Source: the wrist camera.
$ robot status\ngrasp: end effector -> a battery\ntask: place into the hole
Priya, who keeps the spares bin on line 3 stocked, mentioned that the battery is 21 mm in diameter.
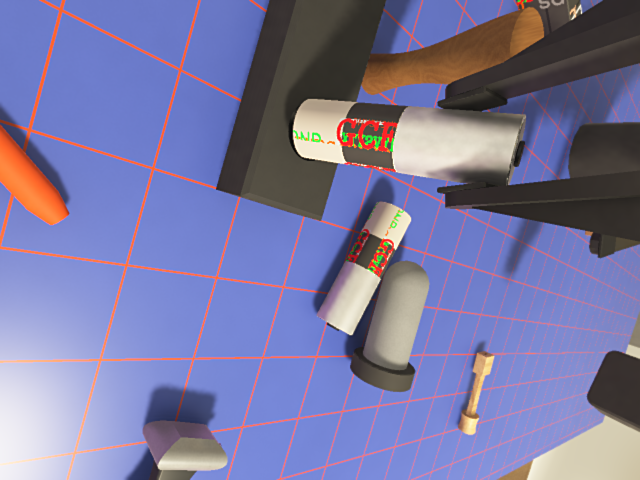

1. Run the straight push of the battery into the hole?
Not yet. Swing the battery's rear end 6 degrees up in the image and 20 degrees closer to the camera, pivoting on its tip. Move the battery 1.2 mm down in the image and 5.5 mm farther from the camera. Then guide it straight in.
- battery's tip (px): (308, 128)
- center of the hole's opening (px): (311, 132)
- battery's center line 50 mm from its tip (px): (445, 145)
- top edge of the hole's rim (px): (311, 101)
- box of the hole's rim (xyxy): [288, 101, 333, 161]
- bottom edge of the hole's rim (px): (312, 161)
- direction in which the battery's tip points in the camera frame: [-0.85, -0.24, 0.47]
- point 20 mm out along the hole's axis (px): (346, 131)
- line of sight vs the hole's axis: 38 degrees
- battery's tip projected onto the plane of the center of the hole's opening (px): (300, 129)
